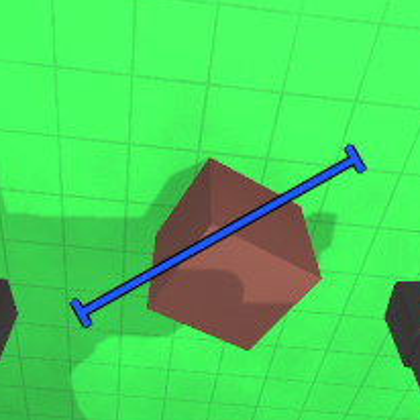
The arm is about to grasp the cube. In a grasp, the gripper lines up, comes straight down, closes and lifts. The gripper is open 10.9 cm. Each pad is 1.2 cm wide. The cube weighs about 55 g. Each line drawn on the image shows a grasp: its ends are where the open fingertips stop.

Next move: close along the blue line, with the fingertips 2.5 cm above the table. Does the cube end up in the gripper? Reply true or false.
true
